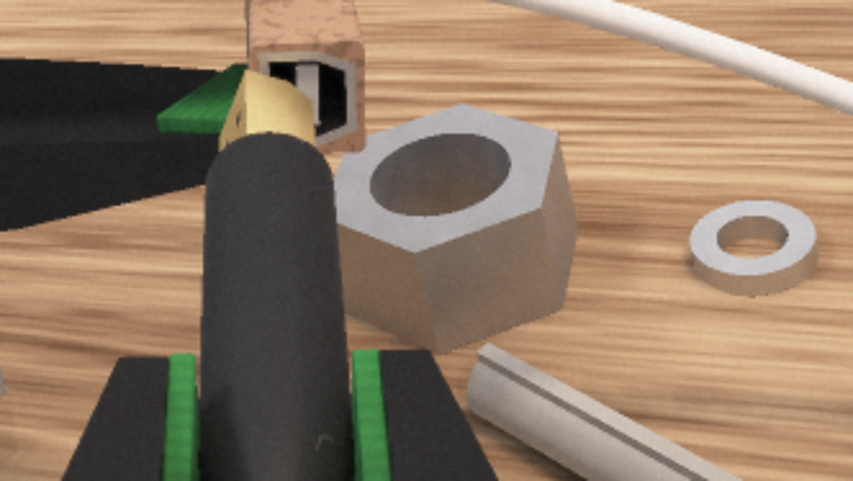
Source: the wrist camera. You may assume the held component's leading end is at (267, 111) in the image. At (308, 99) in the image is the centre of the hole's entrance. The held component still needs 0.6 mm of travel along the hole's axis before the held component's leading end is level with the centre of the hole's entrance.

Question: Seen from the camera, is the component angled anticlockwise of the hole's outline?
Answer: No
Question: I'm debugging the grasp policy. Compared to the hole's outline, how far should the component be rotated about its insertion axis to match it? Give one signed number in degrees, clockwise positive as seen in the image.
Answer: -20.3°
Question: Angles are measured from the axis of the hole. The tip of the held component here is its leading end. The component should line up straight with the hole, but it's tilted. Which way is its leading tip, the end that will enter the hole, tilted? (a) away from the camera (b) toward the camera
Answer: b
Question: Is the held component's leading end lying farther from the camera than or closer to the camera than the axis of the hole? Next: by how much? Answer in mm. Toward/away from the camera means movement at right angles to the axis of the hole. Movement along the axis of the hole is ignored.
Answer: Farther, 1 mm
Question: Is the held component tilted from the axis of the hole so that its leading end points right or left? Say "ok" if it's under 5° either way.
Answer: ok
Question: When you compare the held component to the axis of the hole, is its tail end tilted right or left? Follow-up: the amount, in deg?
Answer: Left, 1.8°
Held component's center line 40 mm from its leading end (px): (274, 392)
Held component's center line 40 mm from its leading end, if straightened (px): (285, 341)
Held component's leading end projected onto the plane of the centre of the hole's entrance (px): (267, 109)
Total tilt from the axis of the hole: 6.8°
